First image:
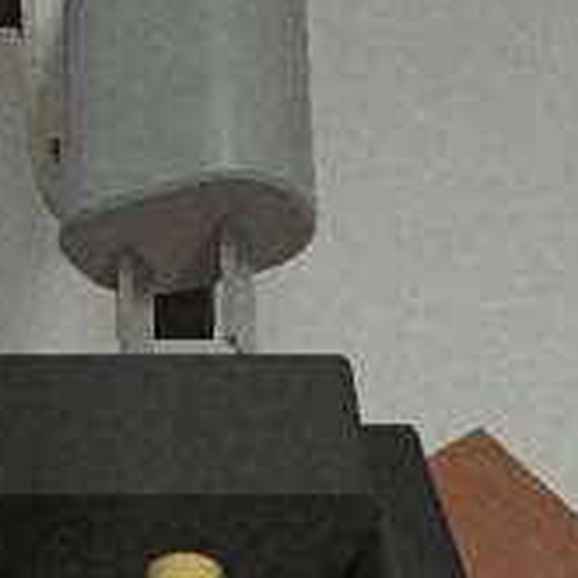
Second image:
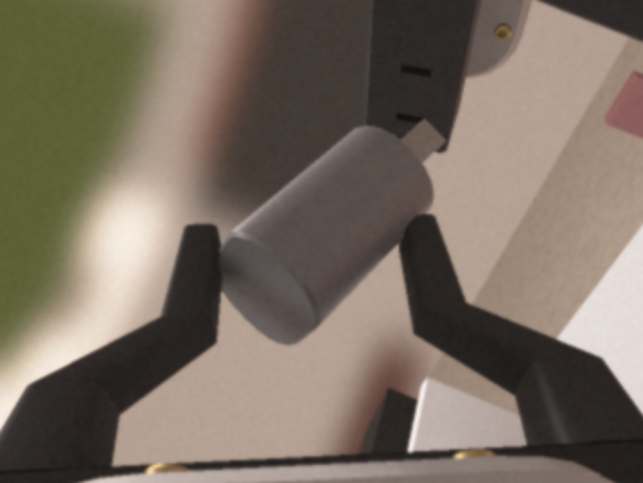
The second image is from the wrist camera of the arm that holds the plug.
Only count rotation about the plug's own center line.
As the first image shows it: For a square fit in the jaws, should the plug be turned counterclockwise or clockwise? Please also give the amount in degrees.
26 degrees clockwise
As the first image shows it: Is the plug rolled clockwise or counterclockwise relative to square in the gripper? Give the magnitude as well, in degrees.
26 degrees counterclockwise
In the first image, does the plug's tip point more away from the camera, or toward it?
Toward
